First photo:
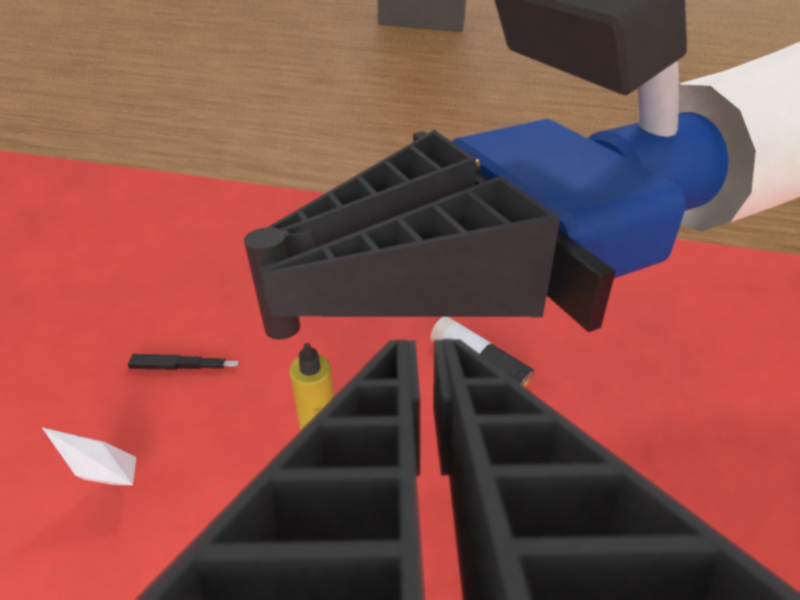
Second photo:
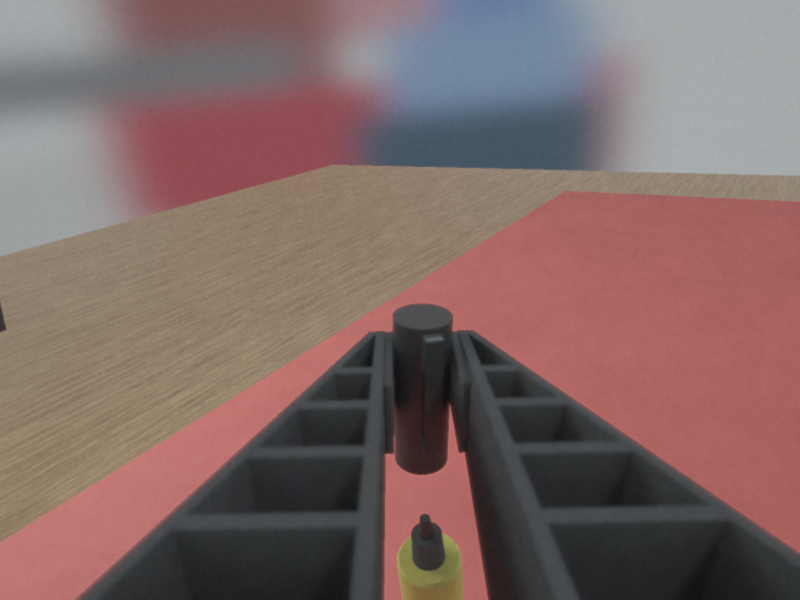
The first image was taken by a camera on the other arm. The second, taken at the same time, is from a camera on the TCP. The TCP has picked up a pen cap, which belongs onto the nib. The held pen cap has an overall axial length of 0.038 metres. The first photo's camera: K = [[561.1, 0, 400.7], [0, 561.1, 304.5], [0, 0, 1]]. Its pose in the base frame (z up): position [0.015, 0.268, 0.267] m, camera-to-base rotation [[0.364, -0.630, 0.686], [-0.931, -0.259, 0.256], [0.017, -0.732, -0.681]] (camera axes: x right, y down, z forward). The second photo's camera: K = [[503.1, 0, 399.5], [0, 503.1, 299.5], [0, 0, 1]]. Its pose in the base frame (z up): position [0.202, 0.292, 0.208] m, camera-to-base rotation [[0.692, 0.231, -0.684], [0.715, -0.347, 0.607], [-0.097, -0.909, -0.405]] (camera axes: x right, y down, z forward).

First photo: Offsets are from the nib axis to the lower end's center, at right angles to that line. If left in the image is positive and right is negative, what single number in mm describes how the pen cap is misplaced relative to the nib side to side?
+7.6 mm

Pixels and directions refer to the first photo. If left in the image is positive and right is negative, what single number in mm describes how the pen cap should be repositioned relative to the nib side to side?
-7.6 mm

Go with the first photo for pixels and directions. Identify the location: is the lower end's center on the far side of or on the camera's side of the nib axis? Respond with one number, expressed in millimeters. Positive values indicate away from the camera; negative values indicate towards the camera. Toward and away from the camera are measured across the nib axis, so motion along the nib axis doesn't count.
-1.0

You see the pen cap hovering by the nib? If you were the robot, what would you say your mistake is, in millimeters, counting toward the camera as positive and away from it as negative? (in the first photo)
+1.0 mm

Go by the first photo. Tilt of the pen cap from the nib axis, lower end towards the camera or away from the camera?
Towards

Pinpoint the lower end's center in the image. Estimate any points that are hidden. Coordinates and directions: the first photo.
[282, 328]

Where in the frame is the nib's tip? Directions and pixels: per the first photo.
[306, 345]

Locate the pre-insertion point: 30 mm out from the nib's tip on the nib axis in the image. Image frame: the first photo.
[298, 284]

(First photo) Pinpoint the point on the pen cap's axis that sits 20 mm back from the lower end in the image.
[273, 283]

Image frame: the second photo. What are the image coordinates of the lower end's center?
[421, 456]

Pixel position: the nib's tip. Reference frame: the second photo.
[424, 517]

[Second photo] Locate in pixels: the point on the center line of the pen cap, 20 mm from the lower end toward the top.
[421, 386]

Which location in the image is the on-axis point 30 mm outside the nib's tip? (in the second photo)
[413, 414]

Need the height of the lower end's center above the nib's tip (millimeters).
11.7

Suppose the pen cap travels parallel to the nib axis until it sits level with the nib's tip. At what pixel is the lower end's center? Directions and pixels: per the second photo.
[424, 493]

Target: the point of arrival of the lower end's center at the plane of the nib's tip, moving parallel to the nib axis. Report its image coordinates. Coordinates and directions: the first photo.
[286, 350]
